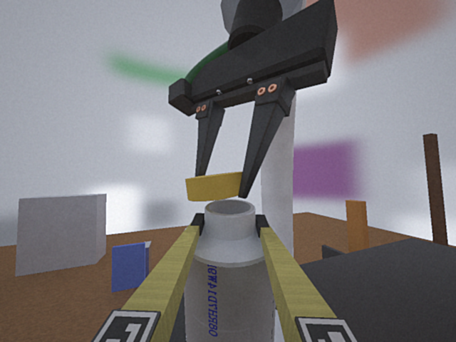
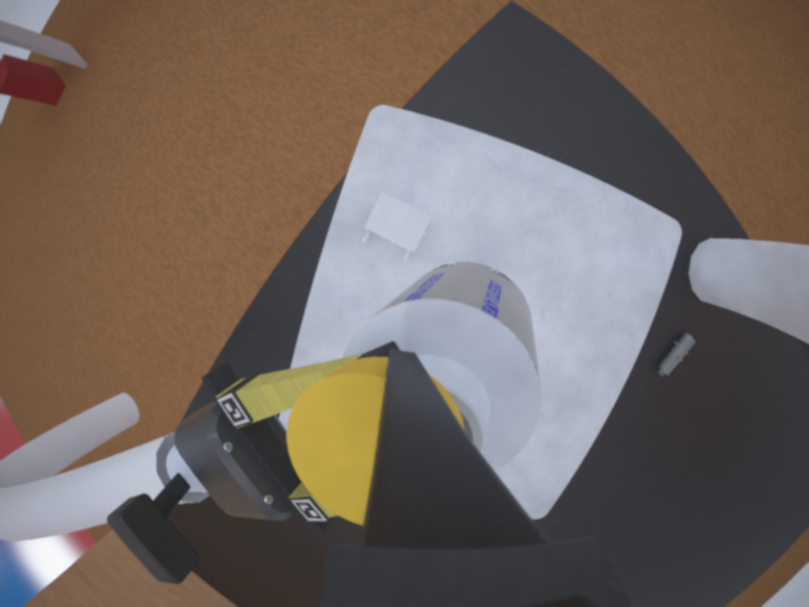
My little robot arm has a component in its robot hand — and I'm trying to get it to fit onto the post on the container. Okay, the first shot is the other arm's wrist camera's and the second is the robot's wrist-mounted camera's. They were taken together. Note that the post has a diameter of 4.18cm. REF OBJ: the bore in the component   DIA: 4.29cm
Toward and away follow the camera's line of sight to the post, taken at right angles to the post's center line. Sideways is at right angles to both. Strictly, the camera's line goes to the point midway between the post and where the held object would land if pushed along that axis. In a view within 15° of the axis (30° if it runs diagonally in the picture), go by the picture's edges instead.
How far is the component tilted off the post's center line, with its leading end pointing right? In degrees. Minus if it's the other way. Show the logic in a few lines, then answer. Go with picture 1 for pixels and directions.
Leading end at [217, 194]
10 mm back along its center line: [215, 182]
If it were straight, that would be at [217, 182]
The difference has a component of 1.5 px left
At about 1.26 px/mm, that's 1.5 / 1.26 = 1.2 mm
Its rear end leans asin(1.2 / 10) = 7° that way, so its leading end points right
Final answer: 7
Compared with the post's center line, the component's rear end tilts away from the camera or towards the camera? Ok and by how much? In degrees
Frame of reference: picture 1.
away, 6 degrees
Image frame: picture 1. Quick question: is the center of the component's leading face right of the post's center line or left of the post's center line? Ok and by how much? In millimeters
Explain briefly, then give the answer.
Leading end at [217, 194], post at [229, 206]
Gap along the axis ≈ 10.4 mm
Pushed straight on, it lands at [217, 207]
Its miss has a component of 12.6 px left
Scale that way ≈ 1.22 px/mm
Offset = 12.6 / 1.22 = 10.3 mm
Final answer: left, 10.3 mm
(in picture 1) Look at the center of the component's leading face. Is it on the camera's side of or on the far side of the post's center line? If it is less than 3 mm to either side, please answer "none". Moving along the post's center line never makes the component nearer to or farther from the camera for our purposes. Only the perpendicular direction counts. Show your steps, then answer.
Picture 1: leading end at [217, 194], post at [229, 206]
Picture 2: leading end at [385, 432], post at [419, 436]
Let g be the gap along the axis, d the offset away from picture 1's camera, and s the offset to the right in picture 1
s ≈ -10.3 mm
In picture 1 it looks 8.9 mm out along the axis: 0.94 g + 0.33 d + 0.01 s = 8.9
In picture 2 it looks 3.0 mm out along the axis: 0.63 g - 0.61 d + 0.48 s = 3.0
Solving: g = 10.4 mm, d = -2.3 mm
Final answer: none
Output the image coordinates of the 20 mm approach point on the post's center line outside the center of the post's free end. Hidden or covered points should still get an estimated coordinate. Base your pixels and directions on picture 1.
[229, 182]
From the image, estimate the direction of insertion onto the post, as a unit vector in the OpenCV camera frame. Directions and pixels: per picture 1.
[0.00, 0.99, 0.12]
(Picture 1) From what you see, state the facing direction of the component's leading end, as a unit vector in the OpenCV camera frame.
[0.13, 0.99, 0.01]
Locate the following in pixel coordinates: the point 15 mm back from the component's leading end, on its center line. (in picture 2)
[366, 457]
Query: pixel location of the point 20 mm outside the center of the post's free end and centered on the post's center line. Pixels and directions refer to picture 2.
[400, 477]
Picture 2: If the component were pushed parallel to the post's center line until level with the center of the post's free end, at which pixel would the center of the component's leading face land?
[396, 414]
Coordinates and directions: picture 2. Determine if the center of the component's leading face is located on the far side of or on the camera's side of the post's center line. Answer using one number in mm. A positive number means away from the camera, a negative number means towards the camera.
-3.9
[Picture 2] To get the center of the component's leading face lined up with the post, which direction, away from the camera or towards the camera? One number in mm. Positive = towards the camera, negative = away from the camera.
-3.9
